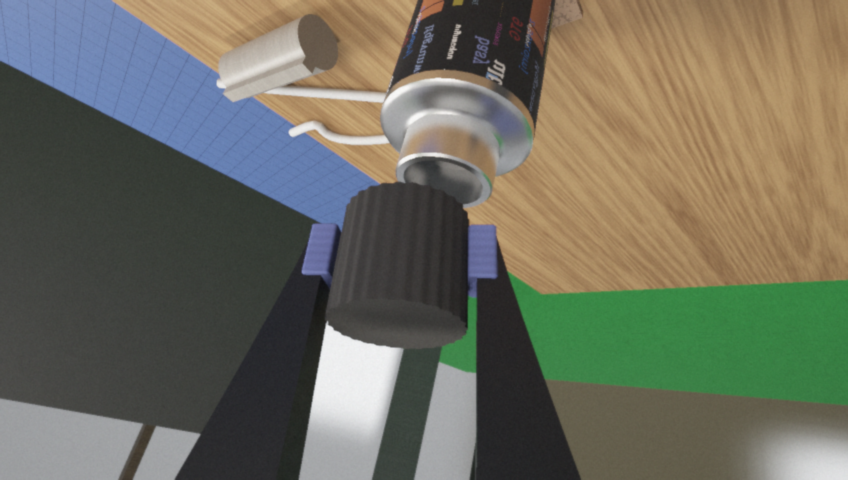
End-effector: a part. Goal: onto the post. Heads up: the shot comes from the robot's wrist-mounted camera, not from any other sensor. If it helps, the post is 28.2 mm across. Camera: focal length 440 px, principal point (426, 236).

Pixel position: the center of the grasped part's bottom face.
(407, 220)

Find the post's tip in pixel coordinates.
(442, 184)

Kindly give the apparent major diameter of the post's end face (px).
95

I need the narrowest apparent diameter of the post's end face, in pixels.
49

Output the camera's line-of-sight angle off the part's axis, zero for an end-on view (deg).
57

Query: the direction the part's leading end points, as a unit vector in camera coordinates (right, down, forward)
[0.06, -0.85, 0.52]

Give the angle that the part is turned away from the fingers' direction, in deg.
0

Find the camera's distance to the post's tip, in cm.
12.6 cm

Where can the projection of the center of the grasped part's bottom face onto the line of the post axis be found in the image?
(433, 222)

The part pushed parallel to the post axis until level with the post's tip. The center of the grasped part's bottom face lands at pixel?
(417, 183)

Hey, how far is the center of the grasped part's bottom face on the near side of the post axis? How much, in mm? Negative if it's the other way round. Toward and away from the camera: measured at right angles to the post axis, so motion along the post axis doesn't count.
-3.1

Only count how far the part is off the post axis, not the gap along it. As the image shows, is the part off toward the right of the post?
No

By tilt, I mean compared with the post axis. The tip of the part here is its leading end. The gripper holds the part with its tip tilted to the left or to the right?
The tip is tilted to the left.

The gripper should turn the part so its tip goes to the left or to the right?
So the tip goes to the right.

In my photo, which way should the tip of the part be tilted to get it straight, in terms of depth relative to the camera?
Toward the camera
